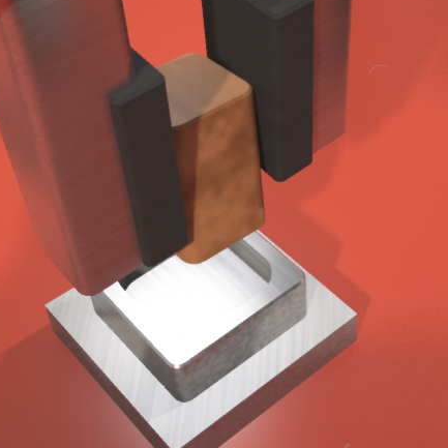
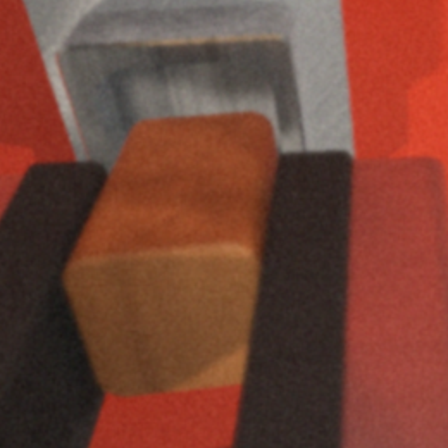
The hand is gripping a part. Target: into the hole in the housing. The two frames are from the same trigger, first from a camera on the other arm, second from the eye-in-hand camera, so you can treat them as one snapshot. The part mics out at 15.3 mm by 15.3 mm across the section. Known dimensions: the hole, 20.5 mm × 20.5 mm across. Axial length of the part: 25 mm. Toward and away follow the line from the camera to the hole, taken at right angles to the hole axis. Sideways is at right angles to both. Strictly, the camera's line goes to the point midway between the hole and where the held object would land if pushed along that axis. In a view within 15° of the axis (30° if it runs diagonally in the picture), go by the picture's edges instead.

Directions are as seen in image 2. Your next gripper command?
Tilt the part's rear end 5° to the far side, pivoting on its tip. Move the part 0.0028 m left and 0.0020 m to the far side. Then push it straight in.
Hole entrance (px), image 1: (194, 272)
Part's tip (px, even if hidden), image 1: (203, 222)
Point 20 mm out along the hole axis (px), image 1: (180, 183)
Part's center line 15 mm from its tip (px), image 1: (191, 145)
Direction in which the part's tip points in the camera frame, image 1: [0.02, 0.80, 0.60]
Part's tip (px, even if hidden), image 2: (211, 174)
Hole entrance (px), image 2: (194, 140)
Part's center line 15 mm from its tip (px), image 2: (192, 254)
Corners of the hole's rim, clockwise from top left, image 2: (84, 69), (268, 59), (289, 201), (127, 212)
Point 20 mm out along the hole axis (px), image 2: (161, 248)
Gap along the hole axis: 0.0087 m
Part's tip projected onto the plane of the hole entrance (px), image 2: (221, 133)
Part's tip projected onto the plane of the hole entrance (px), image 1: (208, 259)
